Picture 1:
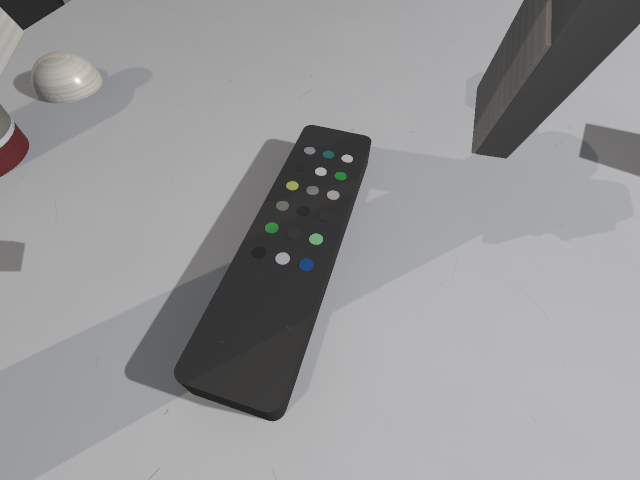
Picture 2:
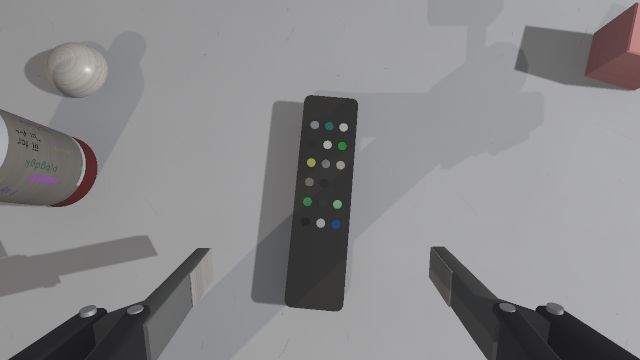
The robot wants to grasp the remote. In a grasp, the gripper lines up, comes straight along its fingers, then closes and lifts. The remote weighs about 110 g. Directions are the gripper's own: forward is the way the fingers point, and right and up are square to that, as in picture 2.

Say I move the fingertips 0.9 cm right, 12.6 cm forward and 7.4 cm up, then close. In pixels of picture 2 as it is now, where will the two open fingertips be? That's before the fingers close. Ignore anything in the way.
[265, 110] and [396, 109]

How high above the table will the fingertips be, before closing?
2.6 cm

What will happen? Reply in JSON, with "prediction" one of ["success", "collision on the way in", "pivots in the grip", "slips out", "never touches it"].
{"prediction": "never touches it"}
